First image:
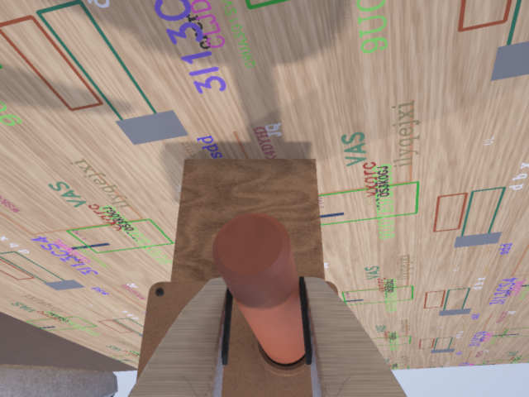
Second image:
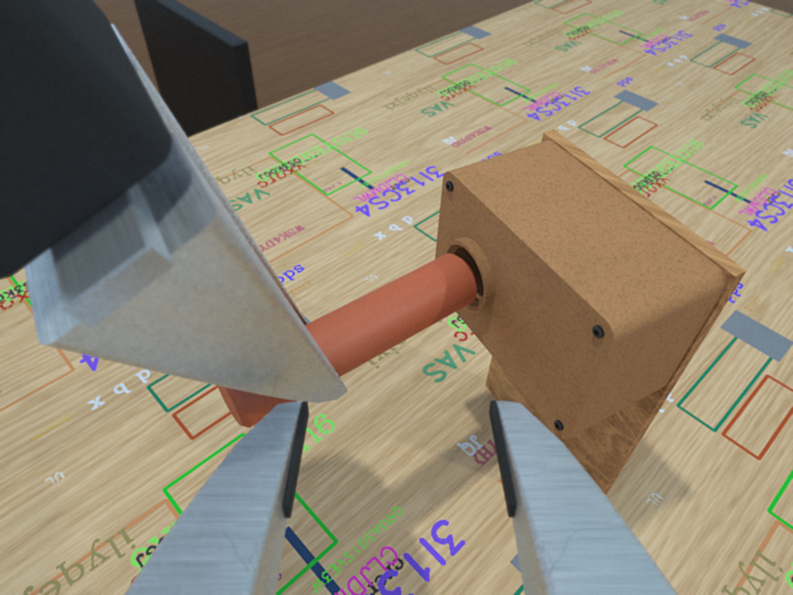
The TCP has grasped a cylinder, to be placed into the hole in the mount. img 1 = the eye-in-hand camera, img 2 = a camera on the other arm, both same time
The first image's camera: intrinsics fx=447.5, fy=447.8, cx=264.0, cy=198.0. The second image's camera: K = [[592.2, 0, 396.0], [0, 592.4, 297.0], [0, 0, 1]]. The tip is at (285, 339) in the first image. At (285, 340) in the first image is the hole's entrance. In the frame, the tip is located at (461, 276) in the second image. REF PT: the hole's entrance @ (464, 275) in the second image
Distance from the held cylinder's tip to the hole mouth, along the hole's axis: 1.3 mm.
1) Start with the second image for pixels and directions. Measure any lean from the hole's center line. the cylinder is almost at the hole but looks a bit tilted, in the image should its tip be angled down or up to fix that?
its tip should be angled down.
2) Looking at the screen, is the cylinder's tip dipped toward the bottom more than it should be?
No
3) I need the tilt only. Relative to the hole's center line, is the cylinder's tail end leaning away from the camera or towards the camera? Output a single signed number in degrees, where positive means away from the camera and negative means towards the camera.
-5
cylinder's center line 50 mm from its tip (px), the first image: (272, 303)
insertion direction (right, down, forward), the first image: [0.01, 0.53, 0.85]
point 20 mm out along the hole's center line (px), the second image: (419, 293)
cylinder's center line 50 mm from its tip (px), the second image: (353, 334)
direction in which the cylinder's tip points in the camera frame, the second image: [0.80, -0.42, 0.43]
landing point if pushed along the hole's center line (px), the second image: (464, 275)
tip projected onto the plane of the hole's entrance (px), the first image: (285, 340)
